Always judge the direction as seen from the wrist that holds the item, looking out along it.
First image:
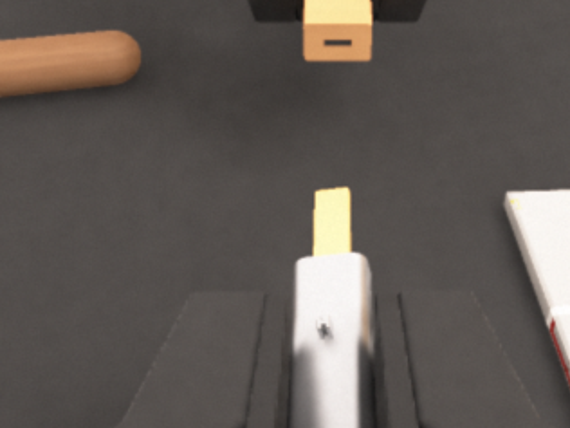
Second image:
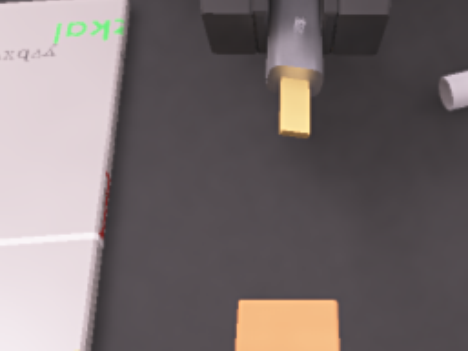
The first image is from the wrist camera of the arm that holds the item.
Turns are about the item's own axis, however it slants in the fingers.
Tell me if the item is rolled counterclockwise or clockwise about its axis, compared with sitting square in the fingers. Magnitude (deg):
10° counterclockwise
